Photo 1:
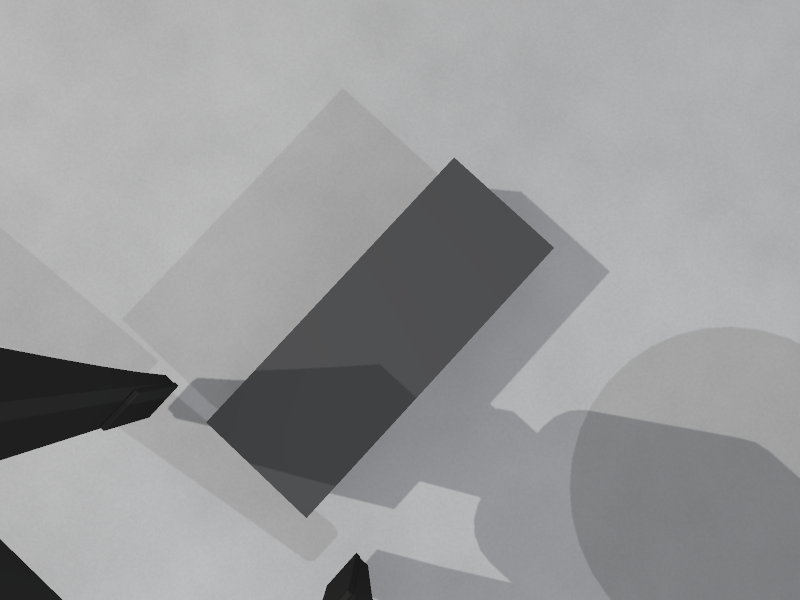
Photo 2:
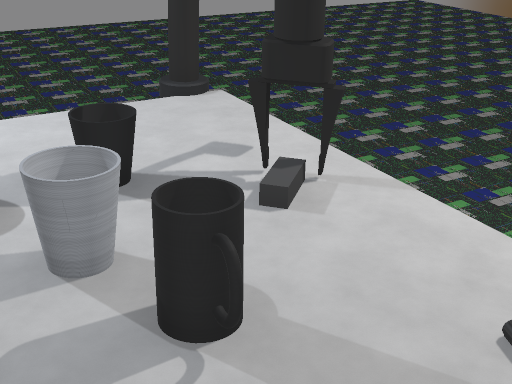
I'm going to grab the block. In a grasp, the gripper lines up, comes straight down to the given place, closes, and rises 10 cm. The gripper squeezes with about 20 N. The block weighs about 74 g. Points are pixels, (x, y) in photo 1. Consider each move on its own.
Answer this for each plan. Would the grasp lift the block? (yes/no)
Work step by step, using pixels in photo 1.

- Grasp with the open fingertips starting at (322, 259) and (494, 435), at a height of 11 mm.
Way in: clear.
The fingers overlap it by 16 mm from their tips.
Width at the pads: 33 mm
Once gripped, the pads press on it head-on.
Weight: about 74 g
Center of mass: (383, 334), 2 mm horizontally from the middle of where it's gripped
The pads can hold that.
Answer: yes

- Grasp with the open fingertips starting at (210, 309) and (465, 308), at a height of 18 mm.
Way in: a finger hits the block at (474, 283).
Answer: no
